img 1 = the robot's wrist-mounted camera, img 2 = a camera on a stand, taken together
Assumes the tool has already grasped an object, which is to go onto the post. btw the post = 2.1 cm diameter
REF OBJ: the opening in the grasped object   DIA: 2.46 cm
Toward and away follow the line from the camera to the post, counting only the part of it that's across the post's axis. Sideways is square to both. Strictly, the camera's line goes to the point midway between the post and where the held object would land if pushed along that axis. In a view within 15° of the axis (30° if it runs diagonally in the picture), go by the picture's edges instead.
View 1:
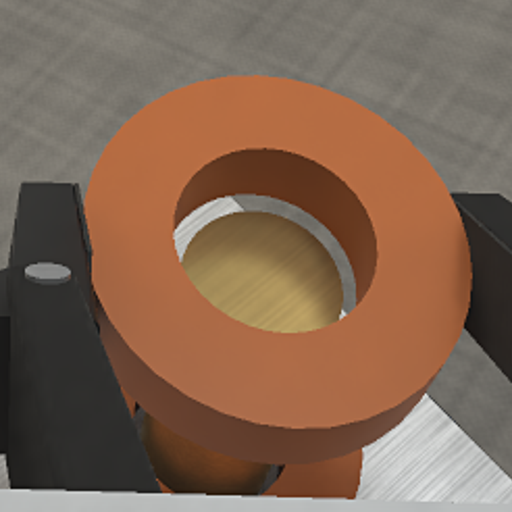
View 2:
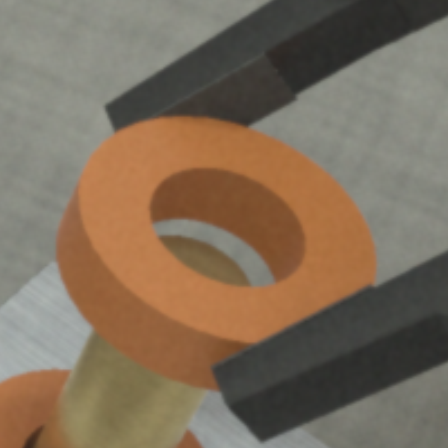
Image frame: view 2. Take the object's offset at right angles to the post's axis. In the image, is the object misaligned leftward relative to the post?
No

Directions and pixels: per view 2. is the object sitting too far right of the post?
yes

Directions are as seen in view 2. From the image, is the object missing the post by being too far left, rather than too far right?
No
